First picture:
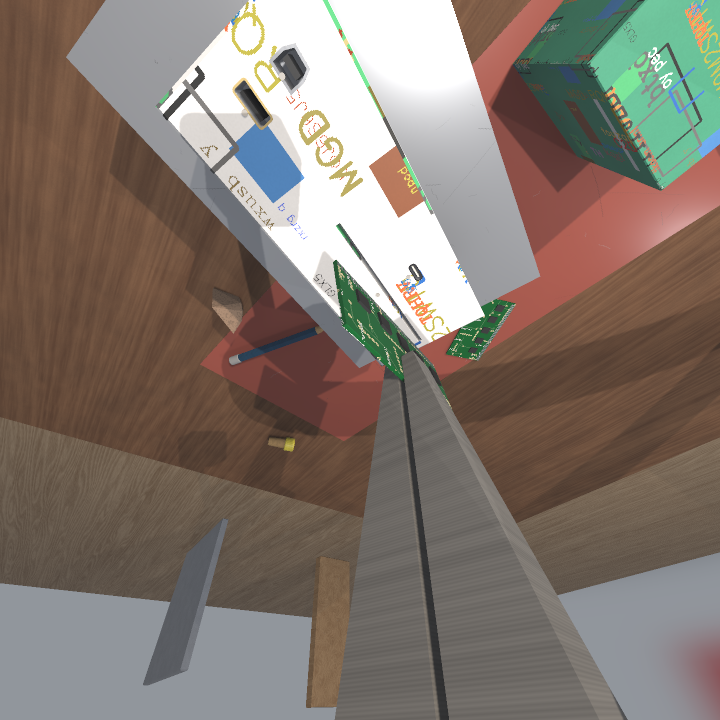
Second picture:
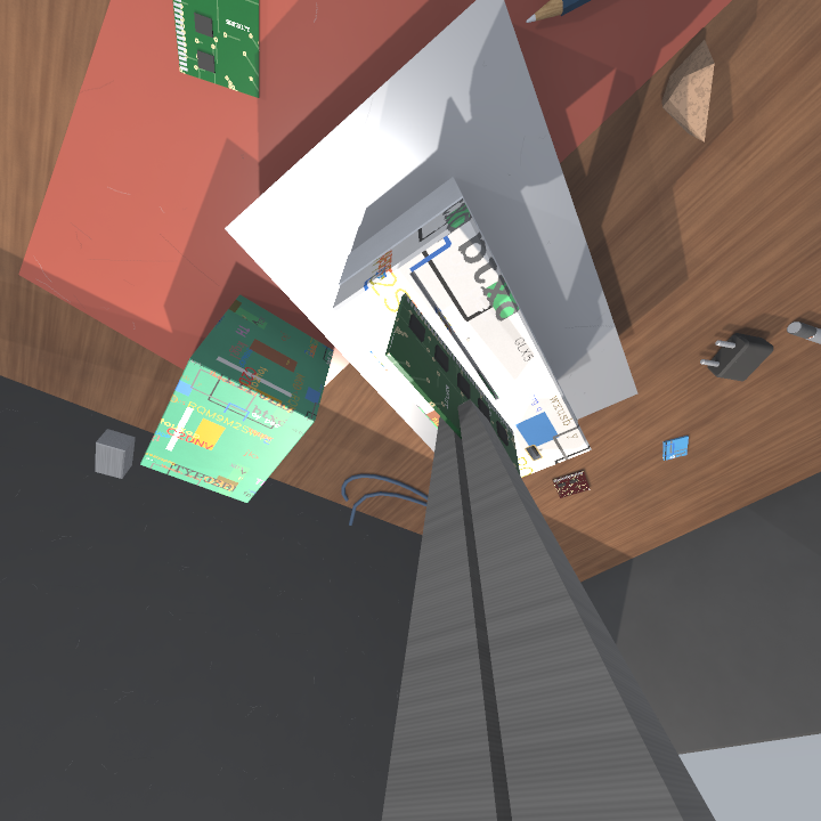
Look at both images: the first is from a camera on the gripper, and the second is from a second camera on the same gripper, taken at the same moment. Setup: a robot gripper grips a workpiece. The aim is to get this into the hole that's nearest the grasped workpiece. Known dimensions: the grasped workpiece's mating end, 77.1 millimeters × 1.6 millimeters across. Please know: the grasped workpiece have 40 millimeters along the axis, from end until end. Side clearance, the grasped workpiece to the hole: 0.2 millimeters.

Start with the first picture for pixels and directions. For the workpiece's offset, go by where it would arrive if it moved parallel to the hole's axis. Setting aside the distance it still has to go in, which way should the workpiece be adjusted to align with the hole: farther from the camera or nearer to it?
Nearer
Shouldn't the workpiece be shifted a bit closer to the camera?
Yes
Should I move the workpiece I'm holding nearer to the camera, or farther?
I should move it nearer.
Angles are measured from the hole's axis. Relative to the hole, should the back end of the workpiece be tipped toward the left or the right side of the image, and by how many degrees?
Toward the left side, 6 degrees
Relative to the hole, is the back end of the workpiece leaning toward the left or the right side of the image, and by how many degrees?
Toward the right side, 6 degrees
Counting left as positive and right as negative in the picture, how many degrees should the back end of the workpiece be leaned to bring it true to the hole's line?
6°
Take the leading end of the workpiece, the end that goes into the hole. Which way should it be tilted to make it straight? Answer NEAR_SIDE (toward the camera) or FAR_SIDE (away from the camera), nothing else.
FAR_SIDE
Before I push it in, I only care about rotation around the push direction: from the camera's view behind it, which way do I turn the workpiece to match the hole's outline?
Clockwise
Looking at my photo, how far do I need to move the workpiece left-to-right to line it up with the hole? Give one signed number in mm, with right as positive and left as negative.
-1 mm
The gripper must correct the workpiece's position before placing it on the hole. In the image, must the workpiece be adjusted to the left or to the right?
To the left
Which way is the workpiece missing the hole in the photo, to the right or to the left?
It's missing it to the right.
